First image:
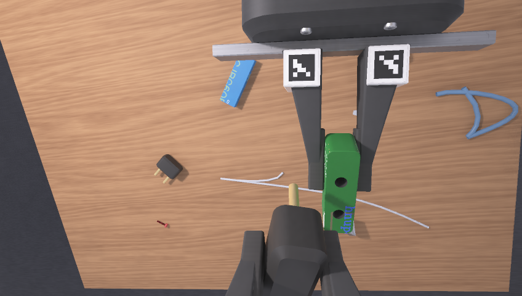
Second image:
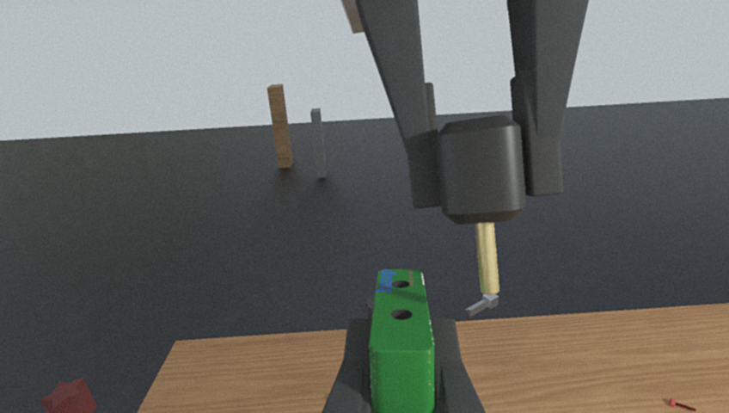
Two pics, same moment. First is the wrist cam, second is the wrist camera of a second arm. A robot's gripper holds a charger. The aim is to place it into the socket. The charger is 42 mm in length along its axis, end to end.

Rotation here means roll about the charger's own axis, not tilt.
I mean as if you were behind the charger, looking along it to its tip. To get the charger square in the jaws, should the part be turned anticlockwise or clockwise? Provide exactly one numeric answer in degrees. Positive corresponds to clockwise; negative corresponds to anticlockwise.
-12
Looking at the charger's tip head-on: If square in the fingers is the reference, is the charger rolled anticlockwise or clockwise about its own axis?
anticlockwise
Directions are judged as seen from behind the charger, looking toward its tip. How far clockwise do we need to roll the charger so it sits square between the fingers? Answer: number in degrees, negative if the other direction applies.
-12
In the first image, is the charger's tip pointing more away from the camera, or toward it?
away
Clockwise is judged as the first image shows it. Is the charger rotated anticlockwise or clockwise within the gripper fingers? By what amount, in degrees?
clockwise, 12°
